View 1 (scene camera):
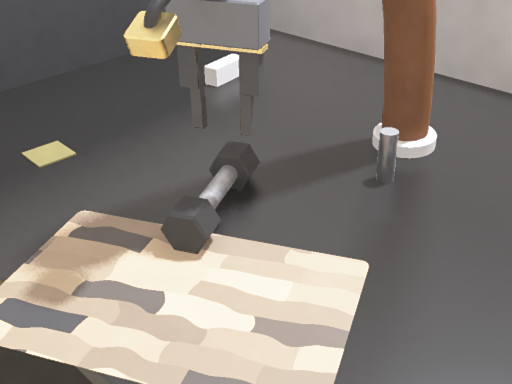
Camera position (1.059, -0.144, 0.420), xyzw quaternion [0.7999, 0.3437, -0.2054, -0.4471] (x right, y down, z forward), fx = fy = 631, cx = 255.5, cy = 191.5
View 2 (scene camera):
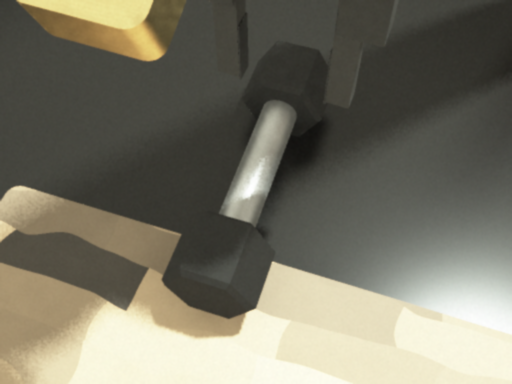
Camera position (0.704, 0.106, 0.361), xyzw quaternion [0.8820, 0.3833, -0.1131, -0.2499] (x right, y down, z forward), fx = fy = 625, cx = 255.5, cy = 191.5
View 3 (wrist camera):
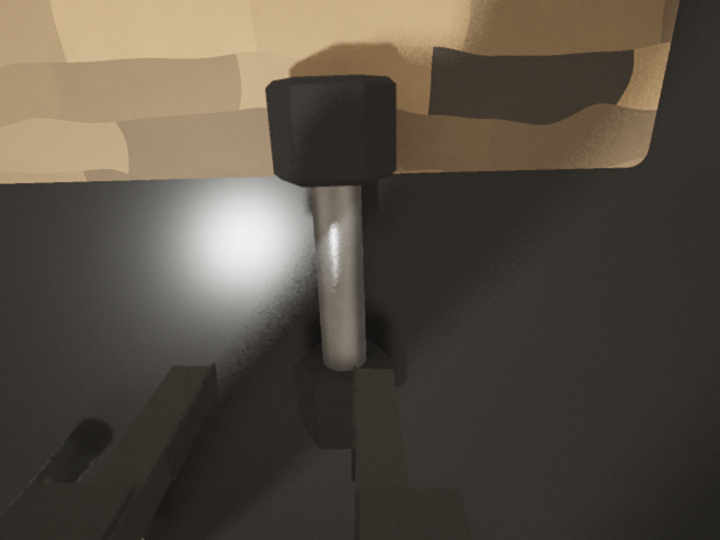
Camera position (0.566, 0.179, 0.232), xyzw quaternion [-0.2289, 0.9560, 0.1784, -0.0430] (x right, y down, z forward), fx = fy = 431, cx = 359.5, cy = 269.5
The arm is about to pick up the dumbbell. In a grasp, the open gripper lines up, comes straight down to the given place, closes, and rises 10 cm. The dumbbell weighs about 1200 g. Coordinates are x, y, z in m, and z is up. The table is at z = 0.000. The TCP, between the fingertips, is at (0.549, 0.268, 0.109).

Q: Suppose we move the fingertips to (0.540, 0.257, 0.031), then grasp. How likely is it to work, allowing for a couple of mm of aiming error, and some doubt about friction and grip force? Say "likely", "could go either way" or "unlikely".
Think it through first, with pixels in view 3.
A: Open fingertips: (291, 274) and (383, 276)
Their height above the table: 0.031 m
Way in: clear.
The fingers overlap it by 0.006 m from their tips.
They meet a corner or a slope.
That's too steep for friction to hold.
Answer: unlikely
